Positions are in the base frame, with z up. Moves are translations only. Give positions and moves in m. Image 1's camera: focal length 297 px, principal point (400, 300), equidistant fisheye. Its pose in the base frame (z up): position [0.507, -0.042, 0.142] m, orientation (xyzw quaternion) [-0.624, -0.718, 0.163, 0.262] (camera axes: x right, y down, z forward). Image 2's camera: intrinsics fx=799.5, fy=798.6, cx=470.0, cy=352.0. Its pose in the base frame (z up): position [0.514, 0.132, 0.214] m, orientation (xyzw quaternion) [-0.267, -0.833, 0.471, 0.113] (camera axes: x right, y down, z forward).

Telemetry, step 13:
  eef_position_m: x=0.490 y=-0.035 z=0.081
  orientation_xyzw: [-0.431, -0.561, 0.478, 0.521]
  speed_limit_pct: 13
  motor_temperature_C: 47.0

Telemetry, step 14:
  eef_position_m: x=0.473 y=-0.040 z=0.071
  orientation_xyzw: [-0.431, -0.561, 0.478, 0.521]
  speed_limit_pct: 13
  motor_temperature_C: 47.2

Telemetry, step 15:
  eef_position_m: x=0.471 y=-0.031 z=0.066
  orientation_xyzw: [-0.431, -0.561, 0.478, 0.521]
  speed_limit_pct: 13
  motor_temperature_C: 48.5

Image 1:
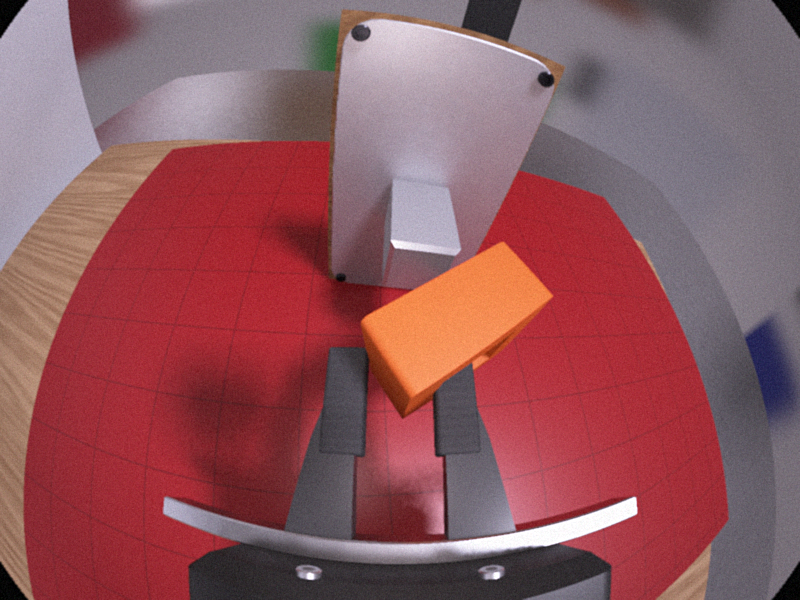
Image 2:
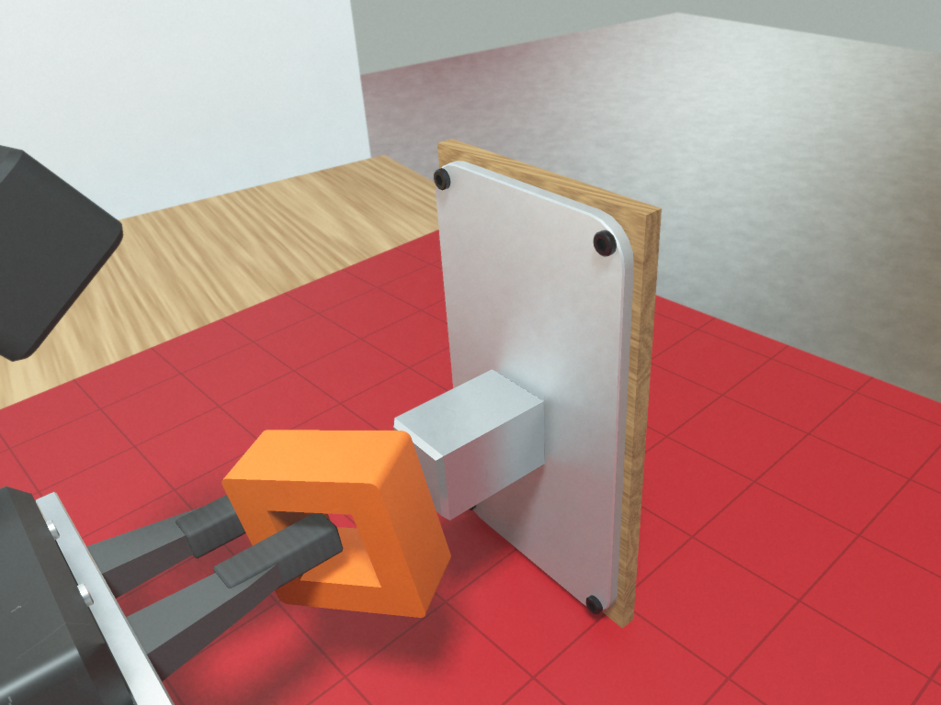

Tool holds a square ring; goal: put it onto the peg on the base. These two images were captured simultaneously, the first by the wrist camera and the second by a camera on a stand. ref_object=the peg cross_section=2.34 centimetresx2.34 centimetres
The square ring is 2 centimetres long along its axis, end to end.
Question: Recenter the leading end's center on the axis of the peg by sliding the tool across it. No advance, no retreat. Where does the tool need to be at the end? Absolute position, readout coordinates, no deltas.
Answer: x=0.471 y=-0.033 z=0.062

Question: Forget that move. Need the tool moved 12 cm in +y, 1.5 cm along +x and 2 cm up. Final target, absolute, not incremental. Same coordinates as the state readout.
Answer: x=0.486 y=0.089 z=0.086

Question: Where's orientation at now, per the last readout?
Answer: [-0.431, -0.561, 0.478, 0.521]
